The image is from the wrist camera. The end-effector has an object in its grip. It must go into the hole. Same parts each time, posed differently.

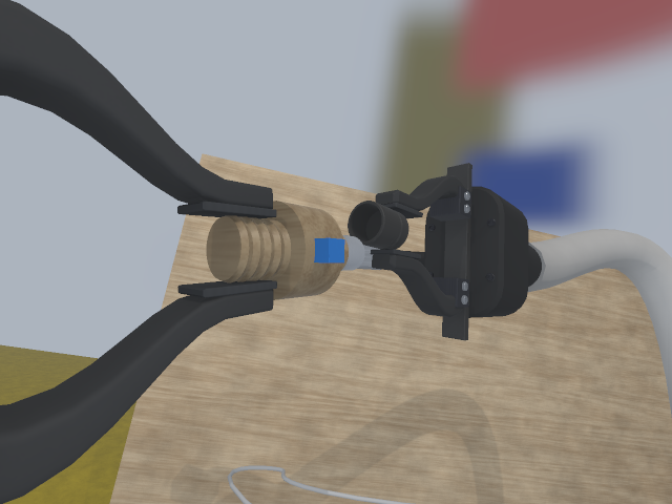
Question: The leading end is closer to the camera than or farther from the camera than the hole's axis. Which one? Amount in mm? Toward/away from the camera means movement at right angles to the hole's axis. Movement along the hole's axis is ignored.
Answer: 1.6 mm farther
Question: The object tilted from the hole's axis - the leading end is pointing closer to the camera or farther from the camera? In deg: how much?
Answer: 1° farther
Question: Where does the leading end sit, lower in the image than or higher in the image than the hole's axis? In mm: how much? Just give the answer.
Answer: 14.8 mm lower

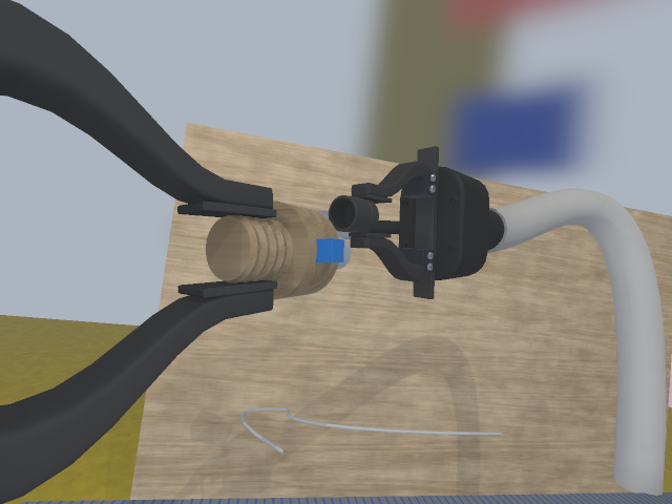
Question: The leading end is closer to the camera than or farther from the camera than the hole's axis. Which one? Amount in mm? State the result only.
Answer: 16.5 mm closer
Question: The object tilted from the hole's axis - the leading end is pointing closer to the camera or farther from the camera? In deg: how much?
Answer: 7° farther
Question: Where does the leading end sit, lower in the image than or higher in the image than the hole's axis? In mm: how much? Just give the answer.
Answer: 19.8 mm lower

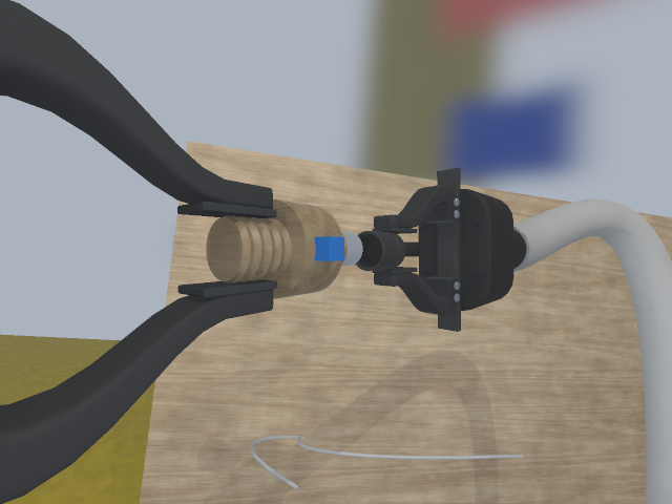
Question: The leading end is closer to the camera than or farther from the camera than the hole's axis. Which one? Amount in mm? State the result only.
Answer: 1.8 mm closer
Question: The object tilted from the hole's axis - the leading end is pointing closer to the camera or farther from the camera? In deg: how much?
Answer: 0°
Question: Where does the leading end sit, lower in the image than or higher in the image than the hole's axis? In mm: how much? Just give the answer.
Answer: 1.0 mm higher

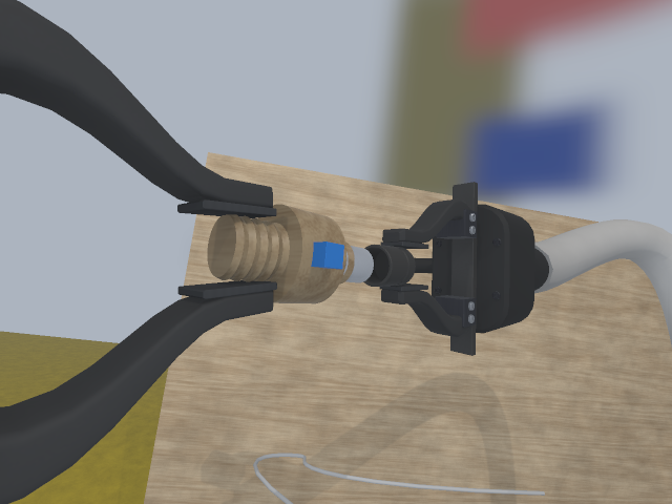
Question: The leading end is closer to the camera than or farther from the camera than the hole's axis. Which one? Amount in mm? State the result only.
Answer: 2.1 mm closer
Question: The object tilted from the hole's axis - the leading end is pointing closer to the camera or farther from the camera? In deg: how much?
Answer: 4° closer
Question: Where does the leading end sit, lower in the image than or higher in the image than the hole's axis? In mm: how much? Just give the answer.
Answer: 0.1 mm lower

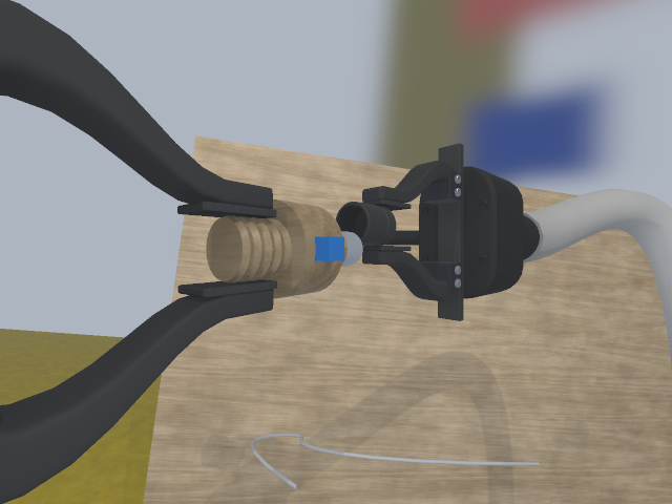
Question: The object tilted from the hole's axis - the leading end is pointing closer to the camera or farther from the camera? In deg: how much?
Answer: 3° farther
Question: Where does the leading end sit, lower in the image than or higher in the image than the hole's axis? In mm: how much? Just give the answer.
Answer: 11.4 mm lower

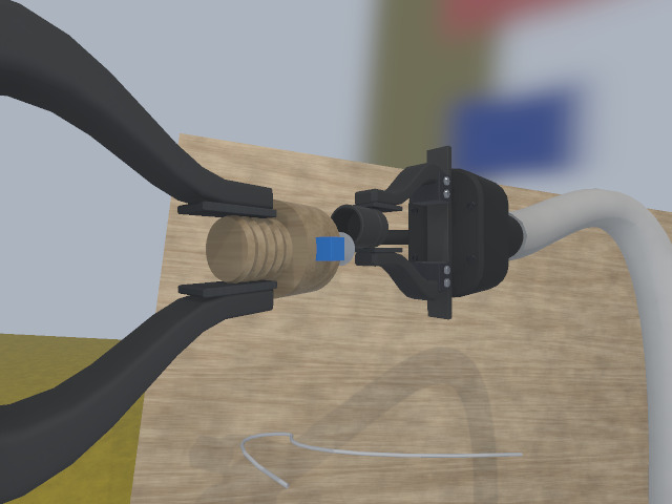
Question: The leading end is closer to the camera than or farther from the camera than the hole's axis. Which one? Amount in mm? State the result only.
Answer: 1.0 mm farther
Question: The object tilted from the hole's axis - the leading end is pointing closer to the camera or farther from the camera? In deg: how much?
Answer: 5° farther
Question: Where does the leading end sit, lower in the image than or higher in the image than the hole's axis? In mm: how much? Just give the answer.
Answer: 10.4 mm lower
